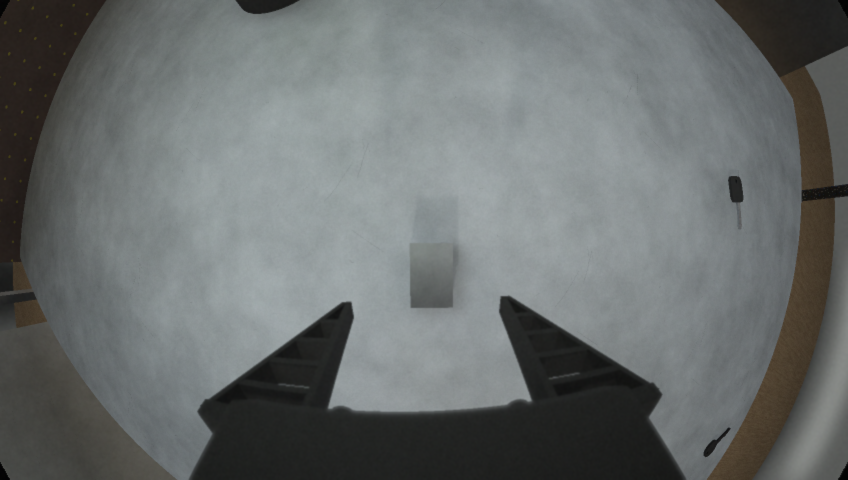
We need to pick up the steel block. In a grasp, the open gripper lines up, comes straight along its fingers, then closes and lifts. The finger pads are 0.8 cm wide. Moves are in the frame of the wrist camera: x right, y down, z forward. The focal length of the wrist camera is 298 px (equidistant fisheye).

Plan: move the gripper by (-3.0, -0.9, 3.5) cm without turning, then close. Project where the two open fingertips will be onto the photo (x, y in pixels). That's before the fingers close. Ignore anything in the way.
(316, 277) and (429, 274)

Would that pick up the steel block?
No.

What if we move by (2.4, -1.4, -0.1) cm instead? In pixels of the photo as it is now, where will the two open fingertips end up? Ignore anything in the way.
(407, 278) and (552, 271)

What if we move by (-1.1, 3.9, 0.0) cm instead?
(334, 386) and (471, 384)

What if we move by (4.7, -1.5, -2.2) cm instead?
(470, 282) and (620, 270)

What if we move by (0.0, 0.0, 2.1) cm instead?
(362, 300) and (489, 295)

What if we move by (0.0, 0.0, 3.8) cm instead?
(368, 294) and (483, 290)

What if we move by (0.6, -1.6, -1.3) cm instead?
(358, 276) and (522, 269)

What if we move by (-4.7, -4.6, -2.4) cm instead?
(229, 202) and (383, 189)
